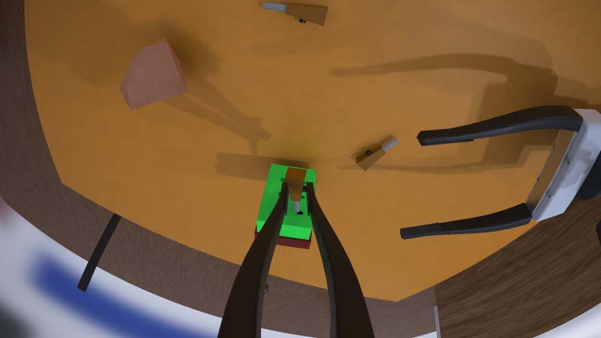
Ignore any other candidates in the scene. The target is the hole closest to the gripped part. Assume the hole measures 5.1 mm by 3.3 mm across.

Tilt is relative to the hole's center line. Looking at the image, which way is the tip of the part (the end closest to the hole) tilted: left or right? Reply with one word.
right

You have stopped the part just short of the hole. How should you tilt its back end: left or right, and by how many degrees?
Right, 5°

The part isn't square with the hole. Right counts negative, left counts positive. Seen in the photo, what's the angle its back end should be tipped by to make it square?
-5°

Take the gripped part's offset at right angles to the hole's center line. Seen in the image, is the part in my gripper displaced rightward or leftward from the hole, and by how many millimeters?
Leftward, 3 mm

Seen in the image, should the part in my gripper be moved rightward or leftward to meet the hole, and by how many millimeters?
Rightward, 3 mm
